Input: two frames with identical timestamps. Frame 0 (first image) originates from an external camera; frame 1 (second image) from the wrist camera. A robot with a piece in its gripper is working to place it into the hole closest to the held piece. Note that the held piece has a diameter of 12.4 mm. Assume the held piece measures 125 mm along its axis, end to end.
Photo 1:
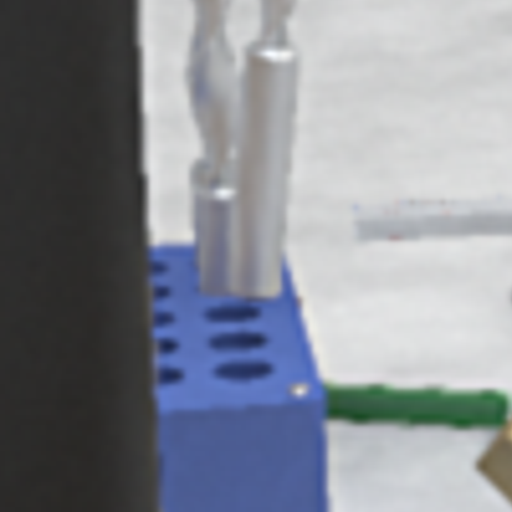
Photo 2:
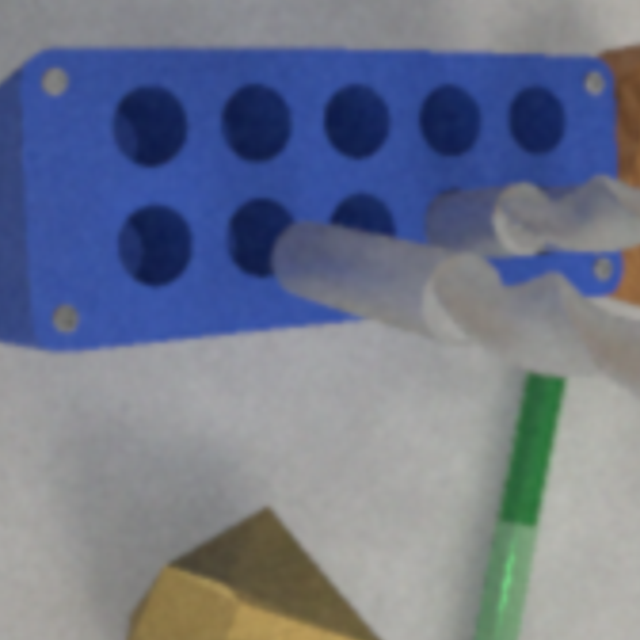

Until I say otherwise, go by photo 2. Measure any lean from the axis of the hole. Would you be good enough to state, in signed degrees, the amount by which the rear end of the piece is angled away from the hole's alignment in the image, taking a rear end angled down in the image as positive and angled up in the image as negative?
+7.2°
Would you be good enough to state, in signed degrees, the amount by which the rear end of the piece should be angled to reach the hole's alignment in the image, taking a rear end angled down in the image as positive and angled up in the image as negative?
-7.2°
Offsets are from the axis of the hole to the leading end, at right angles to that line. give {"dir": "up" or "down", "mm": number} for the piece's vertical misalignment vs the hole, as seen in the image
{"dir": "down", "mm": 4.0}
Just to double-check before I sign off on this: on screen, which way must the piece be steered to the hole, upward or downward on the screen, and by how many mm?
Upward, 4.0 mm
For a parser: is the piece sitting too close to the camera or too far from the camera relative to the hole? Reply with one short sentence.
It is too far from the camera.
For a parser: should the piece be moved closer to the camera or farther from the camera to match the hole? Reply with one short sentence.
It should be moved closer to the camera.
